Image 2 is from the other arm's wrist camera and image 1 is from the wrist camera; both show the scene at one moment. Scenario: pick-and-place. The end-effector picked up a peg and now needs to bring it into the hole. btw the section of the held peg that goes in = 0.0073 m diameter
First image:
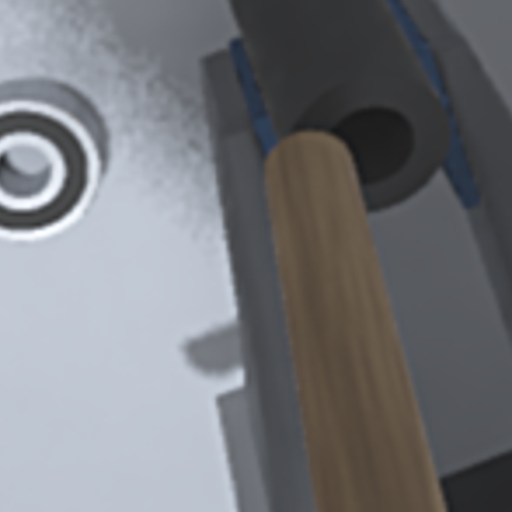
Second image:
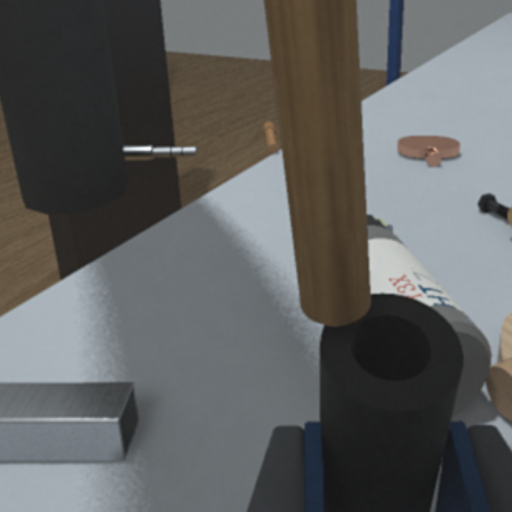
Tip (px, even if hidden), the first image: (307, 165)
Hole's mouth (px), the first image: (369, 146)
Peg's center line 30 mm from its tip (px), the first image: (358, 409)
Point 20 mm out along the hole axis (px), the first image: (439, 303)
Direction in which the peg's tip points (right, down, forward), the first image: [-0.09, -0.41, 0.91]
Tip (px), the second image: (336, 306)
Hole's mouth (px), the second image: (390, 346)
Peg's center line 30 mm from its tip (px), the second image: (311, 13)
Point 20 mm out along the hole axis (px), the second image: (407, 187)
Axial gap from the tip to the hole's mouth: 3 mm
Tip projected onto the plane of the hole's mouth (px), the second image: (335, 325)
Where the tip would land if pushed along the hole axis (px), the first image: (300, 145)

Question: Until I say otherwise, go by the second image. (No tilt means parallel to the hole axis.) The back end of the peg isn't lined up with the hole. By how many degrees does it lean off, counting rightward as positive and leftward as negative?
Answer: -5°

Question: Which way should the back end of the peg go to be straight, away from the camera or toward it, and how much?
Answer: Toward the camera, 7 degrees.

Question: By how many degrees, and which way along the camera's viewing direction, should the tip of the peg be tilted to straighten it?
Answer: 7° away from the camera

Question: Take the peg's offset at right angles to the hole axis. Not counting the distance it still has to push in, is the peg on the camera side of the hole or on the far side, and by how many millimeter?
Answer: On the far side, 2 mm.
